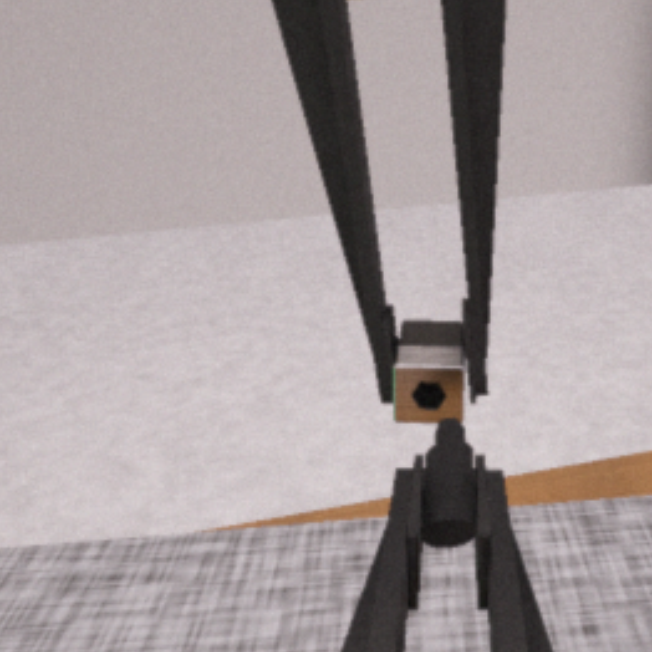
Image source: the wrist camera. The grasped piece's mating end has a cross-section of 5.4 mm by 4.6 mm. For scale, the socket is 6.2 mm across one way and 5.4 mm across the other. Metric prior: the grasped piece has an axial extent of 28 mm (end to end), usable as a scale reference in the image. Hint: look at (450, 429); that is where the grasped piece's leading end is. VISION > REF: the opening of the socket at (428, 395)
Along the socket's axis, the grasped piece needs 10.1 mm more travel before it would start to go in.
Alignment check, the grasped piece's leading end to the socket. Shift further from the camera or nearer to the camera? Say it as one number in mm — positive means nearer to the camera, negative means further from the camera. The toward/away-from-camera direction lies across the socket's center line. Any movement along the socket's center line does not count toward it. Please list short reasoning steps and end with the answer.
Leading end at (450, 429), socket at (428, 395)
Gap along the axis ≈ 10.1 mm
Pushed straight in, it lands at (450, 401)
Its miss has a component of 5.1 px further from the camera
Scale that way ≈ 4.86 px/mm
Offset = 5.1 / 4.86 = 1.0 mm
Answer: 1.0

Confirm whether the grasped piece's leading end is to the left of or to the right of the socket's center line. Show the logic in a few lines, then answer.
Leading end at (450, 429), socket at (428, 395)
Gap along the axis ≈ 10.1 mm
Pushed straight in, it lands at (450, 401)
Its miss has a component of 21.7 px to the right
Scale that way ≈ 5.47 px/mm
Offset = 21.7 / 5.47 = 4.0 mm
Answer: right
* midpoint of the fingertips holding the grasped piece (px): (449, 488)
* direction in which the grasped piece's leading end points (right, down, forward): [-0.03, -0.42, 0.91]
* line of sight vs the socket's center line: 27°
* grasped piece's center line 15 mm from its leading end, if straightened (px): (449, 478)
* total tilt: 0°
